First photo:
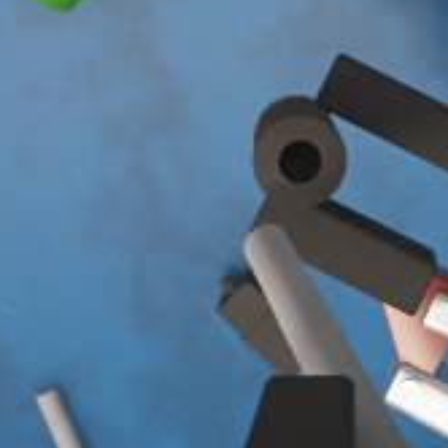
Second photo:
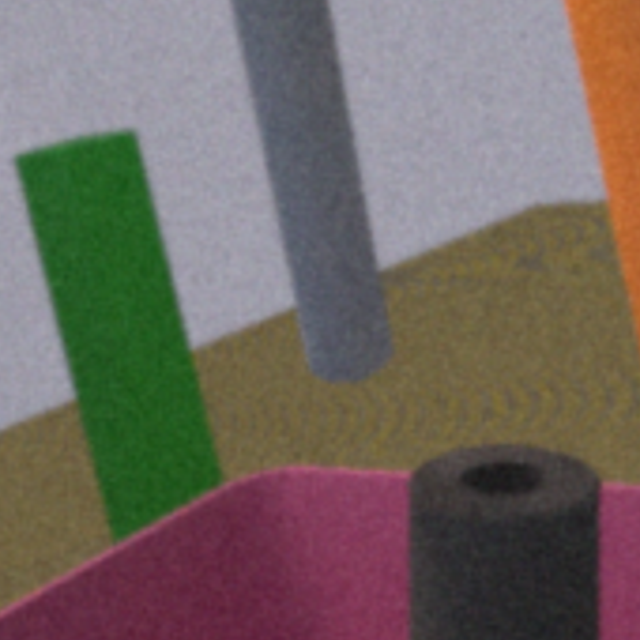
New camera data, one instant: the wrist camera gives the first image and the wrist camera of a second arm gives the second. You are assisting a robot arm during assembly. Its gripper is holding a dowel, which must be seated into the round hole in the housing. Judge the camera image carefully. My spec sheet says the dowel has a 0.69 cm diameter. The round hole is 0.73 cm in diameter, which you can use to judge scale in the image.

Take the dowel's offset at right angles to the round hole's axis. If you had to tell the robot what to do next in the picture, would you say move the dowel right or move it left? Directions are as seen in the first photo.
I'd say move it right.
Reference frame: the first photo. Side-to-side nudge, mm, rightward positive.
5.8 mm
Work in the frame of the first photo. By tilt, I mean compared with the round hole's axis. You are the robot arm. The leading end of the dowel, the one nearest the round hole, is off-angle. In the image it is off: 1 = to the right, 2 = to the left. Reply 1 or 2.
2
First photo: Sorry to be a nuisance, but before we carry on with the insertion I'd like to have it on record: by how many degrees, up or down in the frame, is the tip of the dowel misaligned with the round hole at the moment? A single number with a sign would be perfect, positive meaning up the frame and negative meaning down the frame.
+15°
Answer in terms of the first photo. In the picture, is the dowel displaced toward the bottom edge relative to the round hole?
Yes
